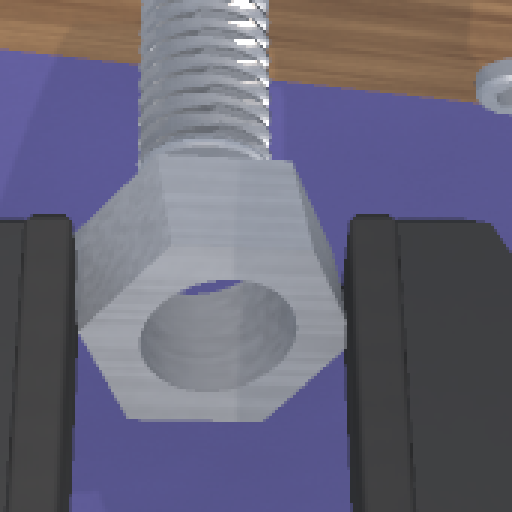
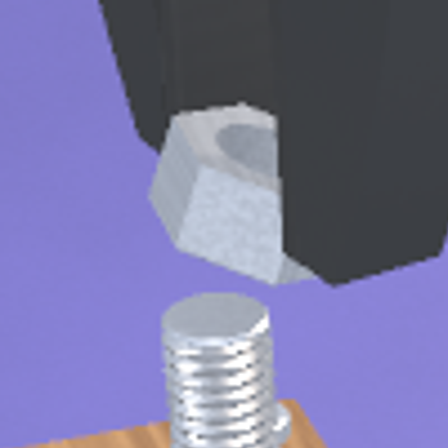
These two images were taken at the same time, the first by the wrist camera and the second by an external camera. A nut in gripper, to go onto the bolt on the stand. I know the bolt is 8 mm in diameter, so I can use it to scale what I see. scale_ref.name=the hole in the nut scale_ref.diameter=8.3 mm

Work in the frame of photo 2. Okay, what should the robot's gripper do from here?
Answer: Swing the nut's rear end 20 deg left, pivoting on its leading end. Shift the nut 2 mm left and 1 mm towards the camera. Then slide it straight on.
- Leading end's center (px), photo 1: (201, 240)
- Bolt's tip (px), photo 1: (204, 177)
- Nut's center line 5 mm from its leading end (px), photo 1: (213, 310)
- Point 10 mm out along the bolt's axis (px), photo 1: (204, 343)
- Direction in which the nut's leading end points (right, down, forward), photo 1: [-0.14, -0.54, 0.83]
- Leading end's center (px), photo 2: (244, 237)
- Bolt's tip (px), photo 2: (215, 315)
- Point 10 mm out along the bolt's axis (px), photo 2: (206, 188)
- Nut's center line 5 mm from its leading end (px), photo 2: (264, 175)
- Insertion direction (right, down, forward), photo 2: [0.02, 0.80, 0.60]
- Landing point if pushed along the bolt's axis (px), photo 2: (249, 304)
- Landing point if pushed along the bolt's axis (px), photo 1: (201, 153)
